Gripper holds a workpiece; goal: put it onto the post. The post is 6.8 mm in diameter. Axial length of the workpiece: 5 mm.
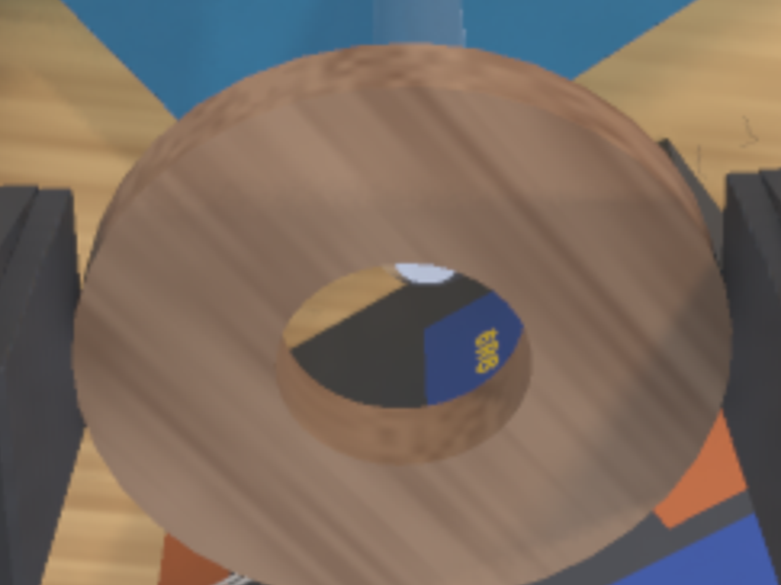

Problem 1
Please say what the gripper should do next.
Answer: It's lined up and straight, so push it straight on.

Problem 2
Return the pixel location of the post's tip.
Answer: (428, 254)

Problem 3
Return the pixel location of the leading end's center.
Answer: (402, 313)

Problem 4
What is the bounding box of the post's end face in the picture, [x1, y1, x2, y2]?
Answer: [392, 225, 463, 283]

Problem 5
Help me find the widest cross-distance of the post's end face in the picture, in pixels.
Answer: 71 px

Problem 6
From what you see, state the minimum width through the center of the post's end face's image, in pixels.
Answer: 57 px

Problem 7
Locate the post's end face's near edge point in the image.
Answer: (427, 225)

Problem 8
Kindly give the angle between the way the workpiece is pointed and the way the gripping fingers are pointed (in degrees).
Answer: 9°

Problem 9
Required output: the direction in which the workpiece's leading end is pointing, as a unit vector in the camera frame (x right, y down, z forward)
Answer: [-0.04, -0.44, 0.90]

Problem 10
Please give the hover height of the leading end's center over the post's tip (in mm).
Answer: 2.1 mm

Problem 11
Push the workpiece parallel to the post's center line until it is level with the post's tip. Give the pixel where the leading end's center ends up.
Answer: (402, 291)
